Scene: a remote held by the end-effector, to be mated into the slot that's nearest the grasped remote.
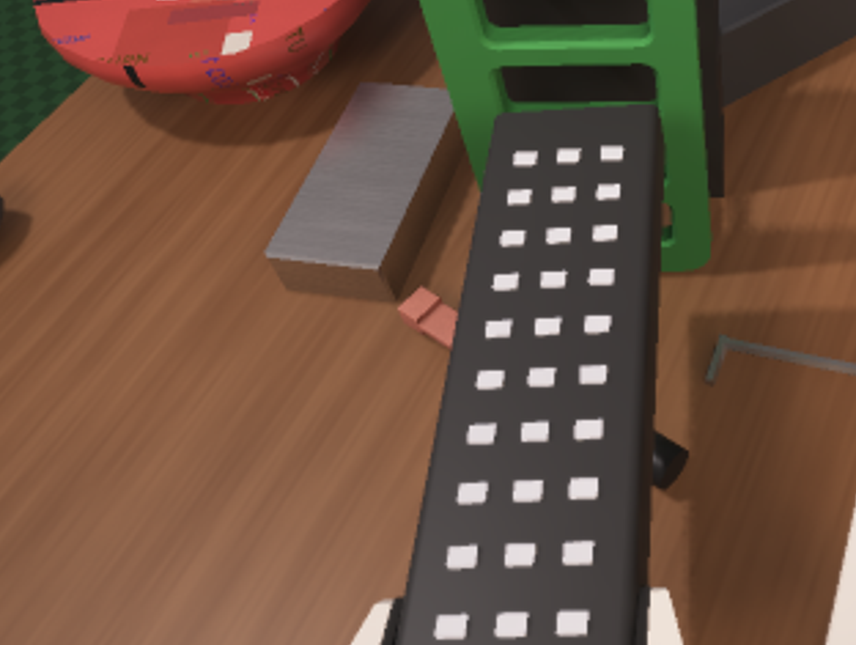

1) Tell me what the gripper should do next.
Twist the remote 2 degrees clockwise, as seen from its tail end. Move the remote 2.3 mm left and 4.8 mm farther from the camera. Then guide it straight in.
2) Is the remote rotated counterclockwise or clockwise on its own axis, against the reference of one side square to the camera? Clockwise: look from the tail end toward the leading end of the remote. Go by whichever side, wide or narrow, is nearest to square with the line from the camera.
Counterclockwise
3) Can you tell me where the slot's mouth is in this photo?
[577, 95]
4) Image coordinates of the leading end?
[581, 132]
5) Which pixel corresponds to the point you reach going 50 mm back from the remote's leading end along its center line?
[563, 293]
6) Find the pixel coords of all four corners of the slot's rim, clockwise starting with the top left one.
[491, 70], [653, 67], [659, 119], [505, 122]
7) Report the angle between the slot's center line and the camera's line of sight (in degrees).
43 degrees
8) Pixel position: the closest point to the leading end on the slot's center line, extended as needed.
[569, 144]
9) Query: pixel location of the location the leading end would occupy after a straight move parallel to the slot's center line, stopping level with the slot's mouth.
[588, 83]
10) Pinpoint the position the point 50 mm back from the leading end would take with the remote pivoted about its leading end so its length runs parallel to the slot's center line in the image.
[558, 295]
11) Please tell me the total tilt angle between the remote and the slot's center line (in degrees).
2 degrees
